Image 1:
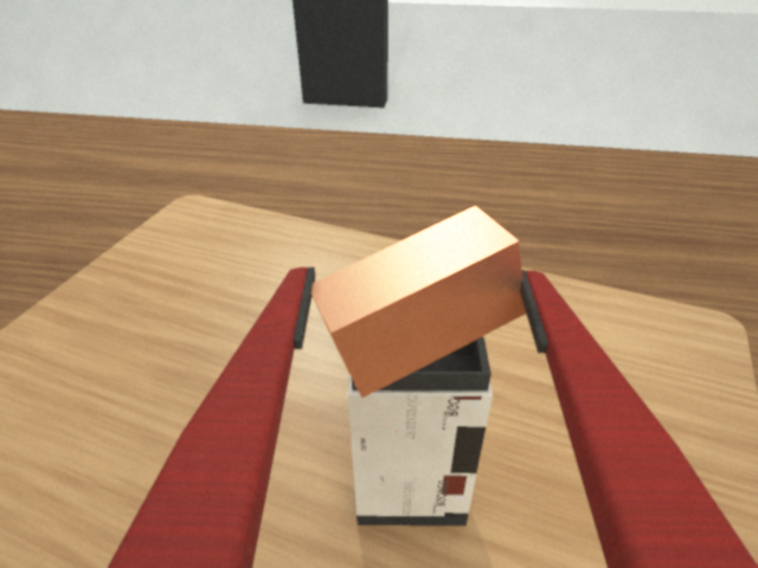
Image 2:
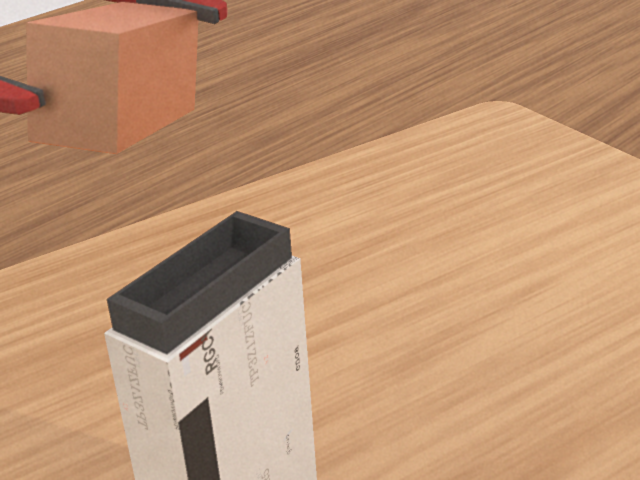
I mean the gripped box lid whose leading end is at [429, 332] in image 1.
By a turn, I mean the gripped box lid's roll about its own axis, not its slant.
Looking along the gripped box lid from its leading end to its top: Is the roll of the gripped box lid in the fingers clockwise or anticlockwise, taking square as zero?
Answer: clockwise
